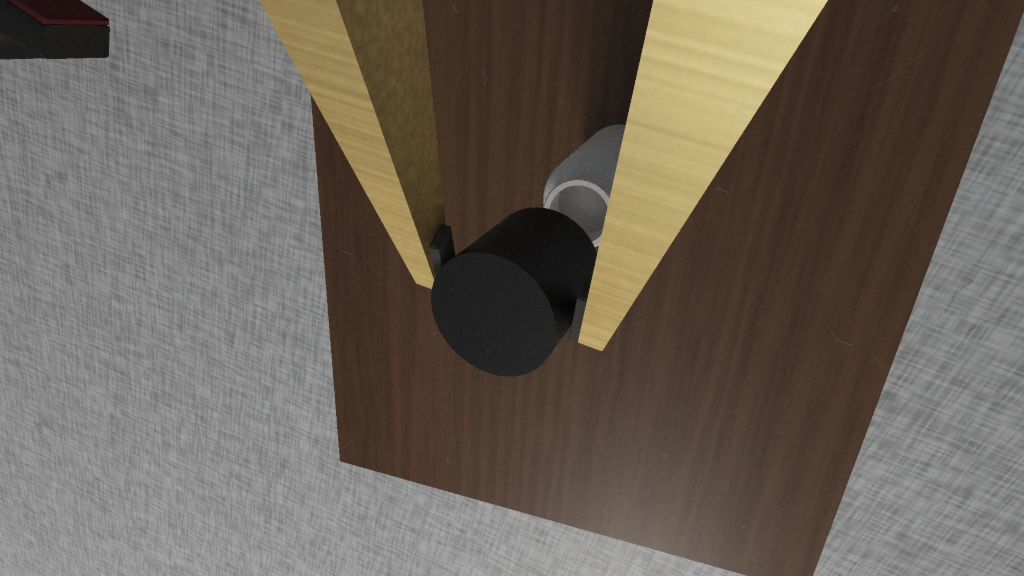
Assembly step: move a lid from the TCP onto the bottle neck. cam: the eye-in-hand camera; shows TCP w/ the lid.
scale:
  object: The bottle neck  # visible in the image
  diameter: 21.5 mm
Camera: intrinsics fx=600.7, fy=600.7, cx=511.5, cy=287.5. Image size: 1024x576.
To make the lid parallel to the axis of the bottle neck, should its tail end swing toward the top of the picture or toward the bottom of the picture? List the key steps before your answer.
Leading end at [543, 263]
20 mm back along its center line: [506, 301]
If it were straight, that would be at [518, 297]
The difference has a component of 5.9 px toward the bottom of the picture
At about 4.48 px/mm, that's 5.9 / 4.48 = 1.3 mm
Its tail end leans asin(1.3 / 20) = 4° that way, so its leading end points toward the top of the picture
=> Up
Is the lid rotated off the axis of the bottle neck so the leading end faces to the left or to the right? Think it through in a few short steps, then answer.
Leading end at [543, 263]
20 mm back along its center line: [506, 301]
If it were straight, that would be at [518, 297]
The difference has a component of 12.9 px to the left
At about 4.74 px/mm, that's 12.9 / 4.74 = 2.7 mm
Its tail end leans asin(2.7 / 20) = 8° that way, so its leading end points to the right
=> Right
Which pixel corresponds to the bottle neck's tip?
[578, 215]
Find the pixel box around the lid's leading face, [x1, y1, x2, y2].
[491, 207, 600, 315]
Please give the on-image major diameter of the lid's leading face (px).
118 px
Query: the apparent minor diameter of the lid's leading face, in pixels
99 px
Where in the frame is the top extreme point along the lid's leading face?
[543, 207]
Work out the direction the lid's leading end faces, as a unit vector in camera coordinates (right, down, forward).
[0.43, -0.42, 0.80]
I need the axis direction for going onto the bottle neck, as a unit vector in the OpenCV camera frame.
[0.30, -0.38, 0.87]
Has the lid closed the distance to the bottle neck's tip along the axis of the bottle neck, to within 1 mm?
No
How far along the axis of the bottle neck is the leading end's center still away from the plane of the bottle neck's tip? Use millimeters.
40.2 mm
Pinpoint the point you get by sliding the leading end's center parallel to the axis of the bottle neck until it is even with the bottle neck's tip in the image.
[579, 215]
